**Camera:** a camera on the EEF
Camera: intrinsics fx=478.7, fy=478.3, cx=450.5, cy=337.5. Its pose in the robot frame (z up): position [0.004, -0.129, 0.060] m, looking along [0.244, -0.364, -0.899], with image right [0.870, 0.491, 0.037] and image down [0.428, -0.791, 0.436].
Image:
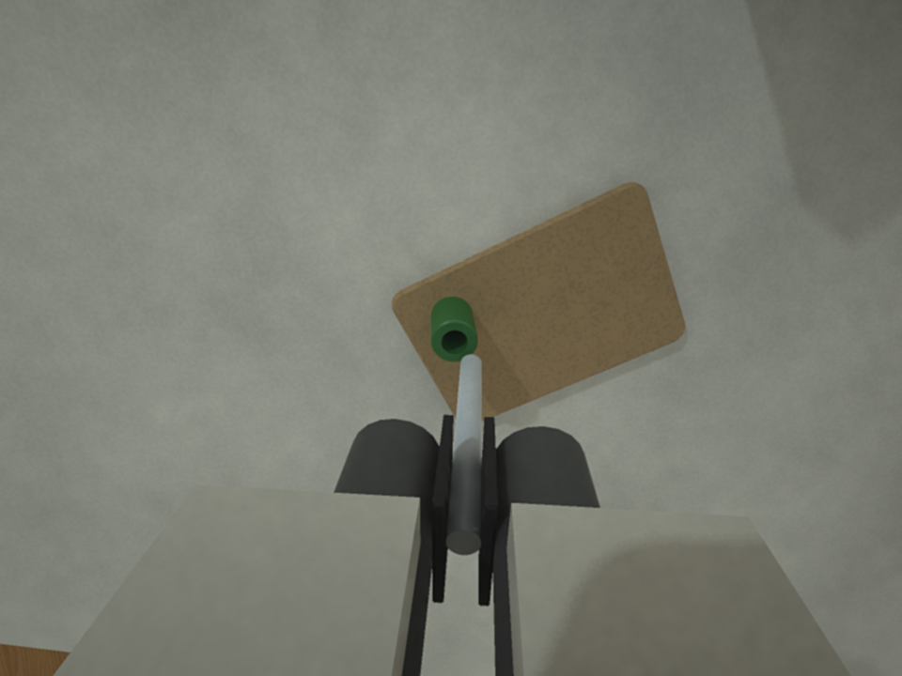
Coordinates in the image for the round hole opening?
(454, 342)
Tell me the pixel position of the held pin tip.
(471, 363)
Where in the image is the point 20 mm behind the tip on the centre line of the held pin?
(468, 422)
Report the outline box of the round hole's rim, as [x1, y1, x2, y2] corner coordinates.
[441, 330, 467, 353]
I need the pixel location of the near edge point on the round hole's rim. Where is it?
(452, 330)
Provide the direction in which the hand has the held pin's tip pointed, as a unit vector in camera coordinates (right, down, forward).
[0.06, -0.44, 0.90]
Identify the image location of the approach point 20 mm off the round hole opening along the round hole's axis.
(459, 396)
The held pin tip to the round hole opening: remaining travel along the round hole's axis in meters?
0.001 m
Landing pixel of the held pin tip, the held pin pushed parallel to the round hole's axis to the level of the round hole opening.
(470, 360)
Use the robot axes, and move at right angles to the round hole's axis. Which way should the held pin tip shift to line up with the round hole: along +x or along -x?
-x
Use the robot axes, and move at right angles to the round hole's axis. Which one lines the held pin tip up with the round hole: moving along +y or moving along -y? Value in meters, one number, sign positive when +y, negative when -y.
+0.002
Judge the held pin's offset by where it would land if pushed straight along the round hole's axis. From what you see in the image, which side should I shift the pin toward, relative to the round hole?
The left
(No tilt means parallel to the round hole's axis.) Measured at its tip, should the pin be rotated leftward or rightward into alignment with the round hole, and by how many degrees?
Leftward, 5°
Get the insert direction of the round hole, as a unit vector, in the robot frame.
[0.00, 0.00, -1.00]
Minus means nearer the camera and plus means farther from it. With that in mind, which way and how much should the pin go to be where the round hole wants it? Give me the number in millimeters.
-5 mm
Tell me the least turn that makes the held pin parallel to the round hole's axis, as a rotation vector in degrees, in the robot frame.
[-3, 5, 0]
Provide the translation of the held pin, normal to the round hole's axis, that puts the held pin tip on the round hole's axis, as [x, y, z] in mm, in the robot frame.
[-5.1, 2.1, 0.0]
